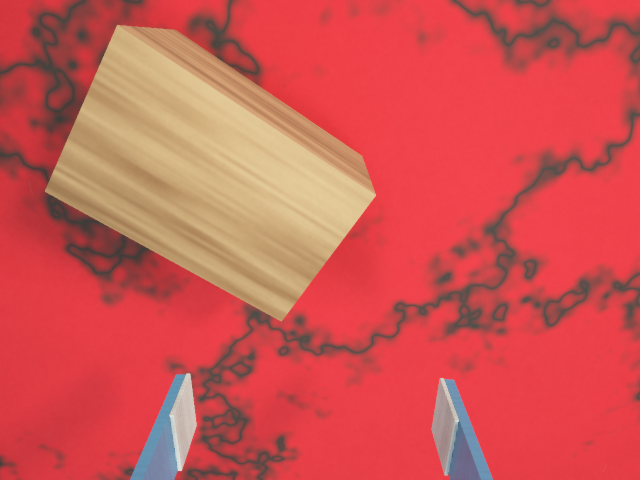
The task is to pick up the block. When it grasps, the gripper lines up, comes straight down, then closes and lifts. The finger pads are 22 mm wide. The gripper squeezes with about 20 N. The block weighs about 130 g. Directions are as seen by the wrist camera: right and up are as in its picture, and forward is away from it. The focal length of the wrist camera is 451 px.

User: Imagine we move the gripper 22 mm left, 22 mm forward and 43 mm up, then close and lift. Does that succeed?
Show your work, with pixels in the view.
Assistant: Open fingertips: (153, 265) and (362, 269)
Their height above the table: 23 mm
Way in: clear.
The fingers overlap it by 26 mm from their tips.
They meet a corner or a slope.
That's too steep for friction to hold.
Answer: No.

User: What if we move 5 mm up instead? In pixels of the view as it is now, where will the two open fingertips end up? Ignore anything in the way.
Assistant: (193, 384) and (435, 389)

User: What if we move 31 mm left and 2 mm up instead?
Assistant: (100, 393) and (341, 397)

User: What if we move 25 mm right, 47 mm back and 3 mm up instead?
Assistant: (248, 460) and (601, 466)

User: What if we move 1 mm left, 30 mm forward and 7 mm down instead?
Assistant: (213, 390) and (413, 394)

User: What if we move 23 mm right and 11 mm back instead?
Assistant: (261, 412) and (521, 416)
